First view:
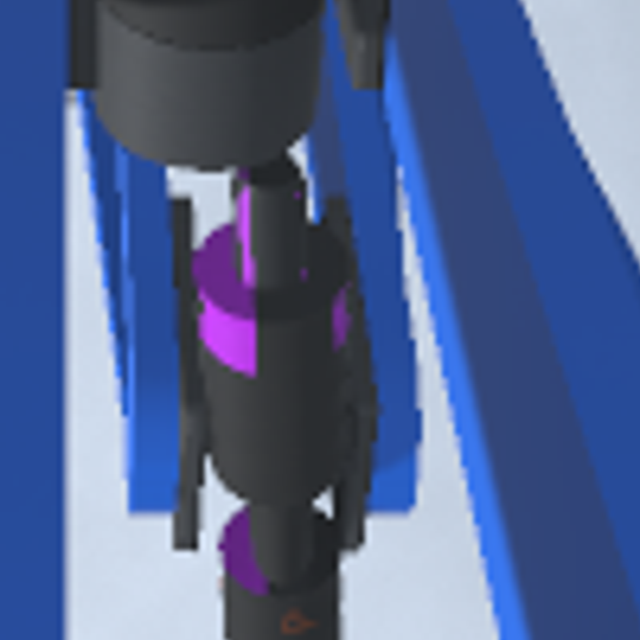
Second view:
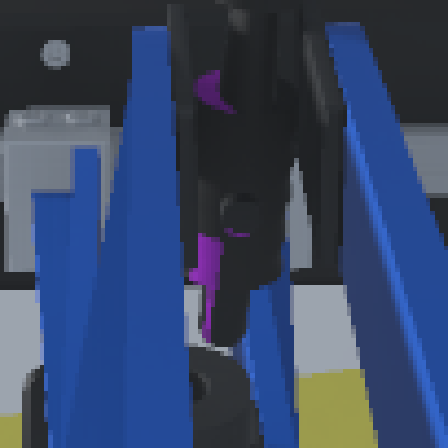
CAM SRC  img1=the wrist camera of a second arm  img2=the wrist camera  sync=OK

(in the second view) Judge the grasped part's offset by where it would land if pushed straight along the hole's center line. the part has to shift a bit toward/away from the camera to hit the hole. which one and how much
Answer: toward, 2.1 mm
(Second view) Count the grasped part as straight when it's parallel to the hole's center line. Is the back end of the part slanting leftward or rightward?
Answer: It slants rightward.
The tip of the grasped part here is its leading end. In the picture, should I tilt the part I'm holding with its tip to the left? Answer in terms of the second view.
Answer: No
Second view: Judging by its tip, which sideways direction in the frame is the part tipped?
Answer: Left
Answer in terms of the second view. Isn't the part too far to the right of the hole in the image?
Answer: Yes
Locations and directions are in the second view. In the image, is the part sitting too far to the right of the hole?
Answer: Yes
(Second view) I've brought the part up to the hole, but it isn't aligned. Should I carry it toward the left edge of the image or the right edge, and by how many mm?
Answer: The left edge, 4.2 mm
